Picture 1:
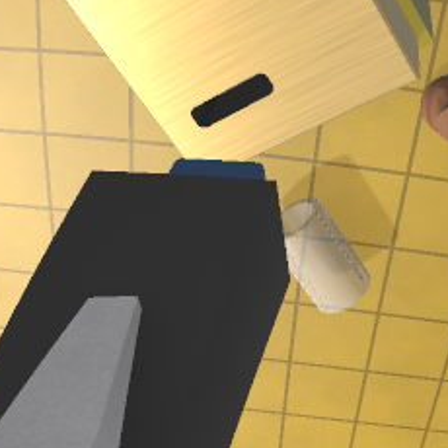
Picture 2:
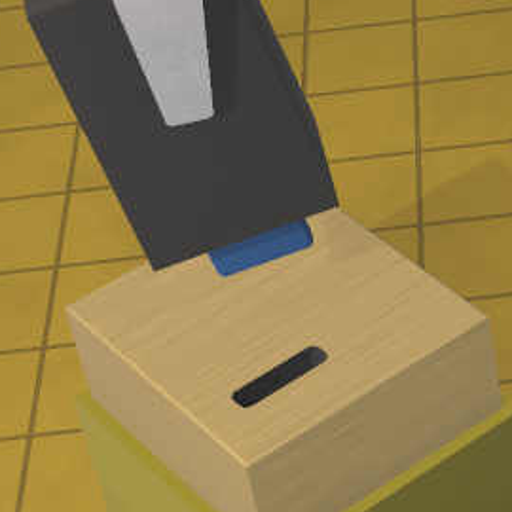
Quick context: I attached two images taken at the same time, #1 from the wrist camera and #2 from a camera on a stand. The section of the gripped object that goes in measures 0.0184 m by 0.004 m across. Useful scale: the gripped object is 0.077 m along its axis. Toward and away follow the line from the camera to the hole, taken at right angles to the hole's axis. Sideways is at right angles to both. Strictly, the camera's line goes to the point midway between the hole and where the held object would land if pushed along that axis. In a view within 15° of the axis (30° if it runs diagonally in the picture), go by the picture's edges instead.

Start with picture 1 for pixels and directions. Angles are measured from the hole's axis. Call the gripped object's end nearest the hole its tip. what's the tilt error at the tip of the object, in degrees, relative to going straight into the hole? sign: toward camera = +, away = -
+10°

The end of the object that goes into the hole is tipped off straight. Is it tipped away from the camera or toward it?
toward

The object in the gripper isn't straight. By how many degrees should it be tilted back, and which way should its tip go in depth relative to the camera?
10°, tip away from the camera

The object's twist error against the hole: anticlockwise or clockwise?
The twist error is clockwise.

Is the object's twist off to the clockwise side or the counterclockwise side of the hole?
clockwise

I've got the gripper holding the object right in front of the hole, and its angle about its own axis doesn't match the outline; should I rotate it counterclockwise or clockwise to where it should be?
Rotate it 27° counterclockwise.

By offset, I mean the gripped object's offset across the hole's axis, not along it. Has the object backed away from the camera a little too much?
No

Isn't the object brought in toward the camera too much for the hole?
Yes

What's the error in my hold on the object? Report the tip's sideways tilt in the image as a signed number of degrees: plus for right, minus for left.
6°

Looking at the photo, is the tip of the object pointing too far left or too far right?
It's pointing too far right.

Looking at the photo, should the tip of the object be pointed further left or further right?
It should be pointed further left.

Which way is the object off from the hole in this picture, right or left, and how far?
Right, 2 mm

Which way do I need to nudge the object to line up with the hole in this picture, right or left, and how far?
Left, 2 mm
